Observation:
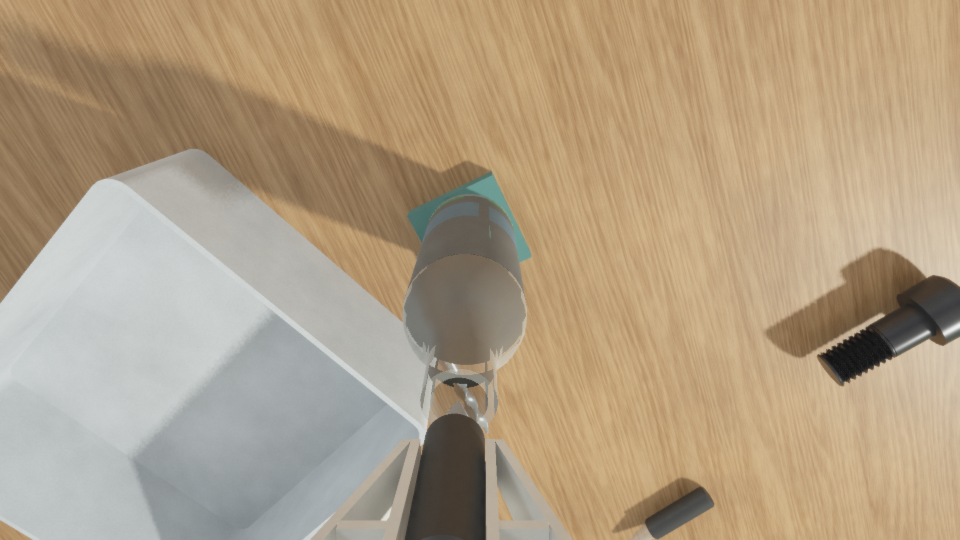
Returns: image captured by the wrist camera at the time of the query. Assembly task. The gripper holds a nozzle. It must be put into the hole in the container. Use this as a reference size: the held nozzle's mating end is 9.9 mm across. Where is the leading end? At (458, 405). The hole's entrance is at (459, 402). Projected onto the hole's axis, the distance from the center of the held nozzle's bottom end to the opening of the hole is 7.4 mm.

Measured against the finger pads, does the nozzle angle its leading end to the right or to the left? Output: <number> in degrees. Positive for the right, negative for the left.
0

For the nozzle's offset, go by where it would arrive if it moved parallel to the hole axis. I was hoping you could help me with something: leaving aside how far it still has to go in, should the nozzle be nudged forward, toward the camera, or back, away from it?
back

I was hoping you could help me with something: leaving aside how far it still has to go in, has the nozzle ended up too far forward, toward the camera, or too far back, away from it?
forward

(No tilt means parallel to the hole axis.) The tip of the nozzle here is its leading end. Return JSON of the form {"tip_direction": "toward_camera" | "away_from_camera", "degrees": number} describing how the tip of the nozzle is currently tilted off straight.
{"tip_direction": "away_from_camera", "degrees": 10}
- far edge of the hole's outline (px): (457, 426)
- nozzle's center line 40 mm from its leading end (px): (449, 501)
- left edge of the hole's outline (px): (430, 400)
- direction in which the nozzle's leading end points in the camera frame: [-0.01, -0.19, 0.98]
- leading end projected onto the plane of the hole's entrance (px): (459, 388)
